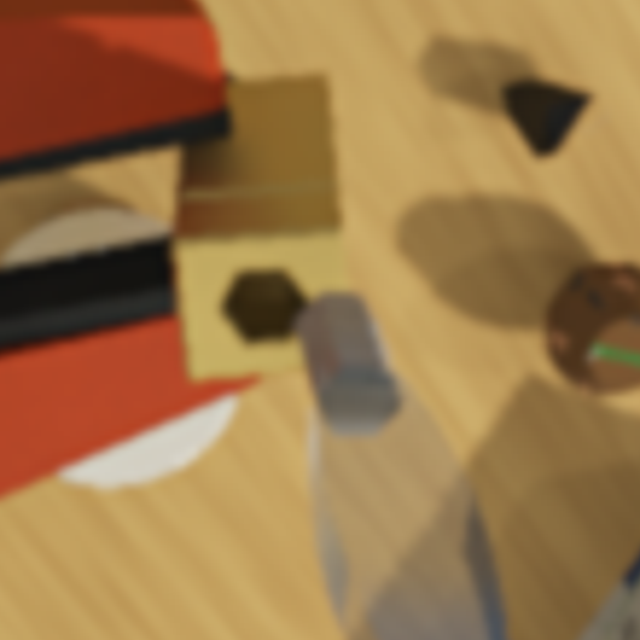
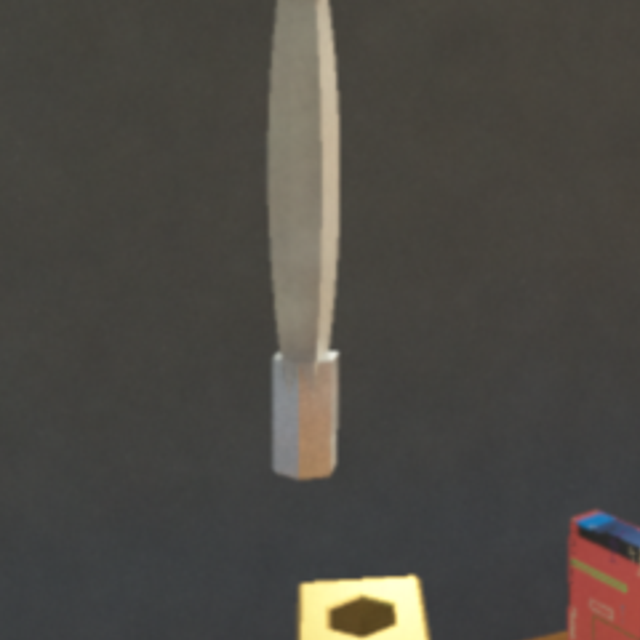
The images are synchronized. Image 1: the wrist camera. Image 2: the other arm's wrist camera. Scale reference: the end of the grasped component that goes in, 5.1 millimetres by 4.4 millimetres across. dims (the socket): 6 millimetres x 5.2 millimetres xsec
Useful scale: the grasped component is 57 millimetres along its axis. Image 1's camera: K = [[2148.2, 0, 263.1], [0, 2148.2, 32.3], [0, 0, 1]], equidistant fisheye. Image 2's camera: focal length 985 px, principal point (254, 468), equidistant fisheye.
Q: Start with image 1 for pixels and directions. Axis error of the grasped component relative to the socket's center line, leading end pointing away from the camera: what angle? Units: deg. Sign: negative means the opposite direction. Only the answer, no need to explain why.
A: -4.0
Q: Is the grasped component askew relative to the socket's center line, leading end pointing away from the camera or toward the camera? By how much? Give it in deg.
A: 4.0° toward
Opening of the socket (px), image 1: (263, 307)
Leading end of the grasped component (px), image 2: (305, 468)
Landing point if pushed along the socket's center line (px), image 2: (314, 586)
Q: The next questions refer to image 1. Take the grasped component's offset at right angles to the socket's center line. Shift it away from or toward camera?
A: Away
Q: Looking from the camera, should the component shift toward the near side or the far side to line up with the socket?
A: Far side
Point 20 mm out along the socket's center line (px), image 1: (264, 458)
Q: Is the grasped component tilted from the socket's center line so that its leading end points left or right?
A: Left
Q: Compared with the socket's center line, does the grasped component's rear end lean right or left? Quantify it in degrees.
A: 6.3° right
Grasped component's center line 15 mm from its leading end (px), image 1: (376, 459)
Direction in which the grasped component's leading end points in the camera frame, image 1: [-0.12, -0.36, 0.92]
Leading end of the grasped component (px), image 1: (335, 323)
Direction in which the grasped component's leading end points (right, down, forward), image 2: [0.01, 0.94, 0.34]
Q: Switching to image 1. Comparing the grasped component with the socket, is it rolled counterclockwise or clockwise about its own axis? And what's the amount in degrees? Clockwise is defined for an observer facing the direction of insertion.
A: 10.2° clockwise
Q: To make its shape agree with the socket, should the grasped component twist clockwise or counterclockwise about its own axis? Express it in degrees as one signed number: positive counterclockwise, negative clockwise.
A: 10.2
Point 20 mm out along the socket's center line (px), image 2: (349, 377)
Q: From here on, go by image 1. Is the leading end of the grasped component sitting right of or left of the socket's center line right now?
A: Right
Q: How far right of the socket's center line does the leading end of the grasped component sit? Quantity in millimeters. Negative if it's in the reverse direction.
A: 4.4
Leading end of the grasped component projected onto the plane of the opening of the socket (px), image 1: (330, 249)
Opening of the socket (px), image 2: (361, 615)
